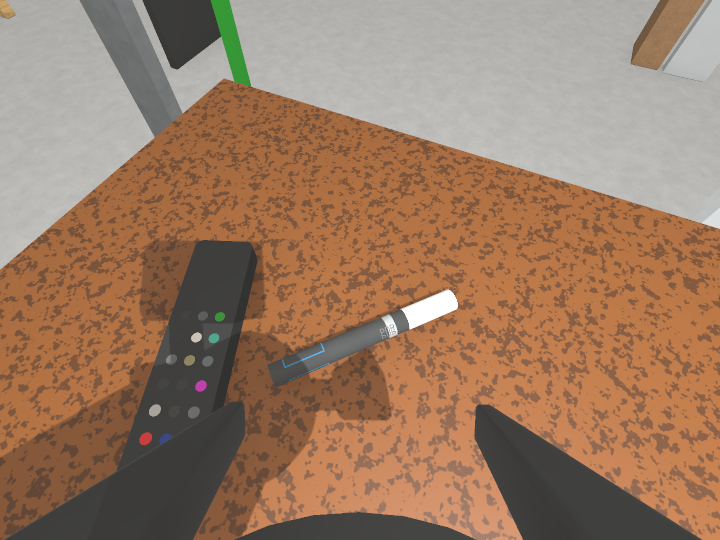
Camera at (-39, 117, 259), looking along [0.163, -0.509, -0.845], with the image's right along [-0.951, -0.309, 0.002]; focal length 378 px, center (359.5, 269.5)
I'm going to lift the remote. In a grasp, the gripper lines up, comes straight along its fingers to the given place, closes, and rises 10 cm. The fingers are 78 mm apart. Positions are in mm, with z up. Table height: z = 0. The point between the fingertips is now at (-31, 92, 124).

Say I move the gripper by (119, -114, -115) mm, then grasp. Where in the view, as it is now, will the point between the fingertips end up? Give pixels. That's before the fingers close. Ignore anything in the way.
(262, 256)

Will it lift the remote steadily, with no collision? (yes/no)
no

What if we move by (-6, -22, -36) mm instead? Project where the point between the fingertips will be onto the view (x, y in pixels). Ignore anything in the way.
(386, 390)

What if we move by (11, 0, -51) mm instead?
(335, 433)

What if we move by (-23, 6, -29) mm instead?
(412, 469)

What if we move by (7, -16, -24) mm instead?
(354, 387)

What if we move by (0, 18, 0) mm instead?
(342, 476)

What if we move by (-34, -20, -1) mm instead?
(468, 395)
